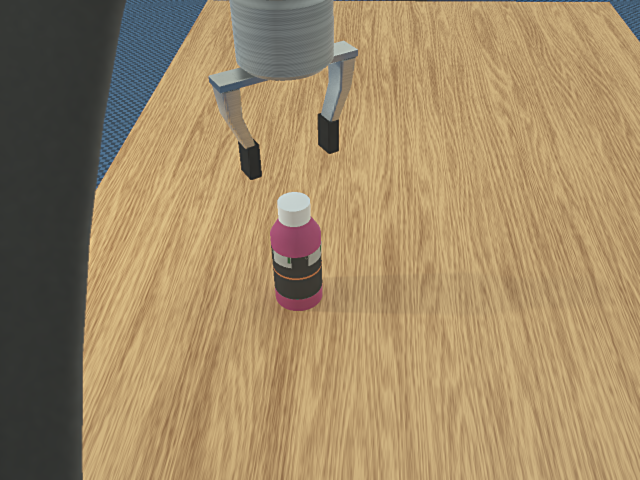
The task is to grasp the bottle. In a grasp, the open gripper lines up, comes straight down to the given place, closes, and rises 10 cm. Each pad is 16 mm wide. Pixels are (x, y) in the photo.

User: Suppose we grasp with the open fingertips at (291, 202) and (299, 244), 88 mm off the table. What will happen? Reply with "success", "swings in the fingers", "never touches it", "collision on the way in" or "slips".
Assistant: success
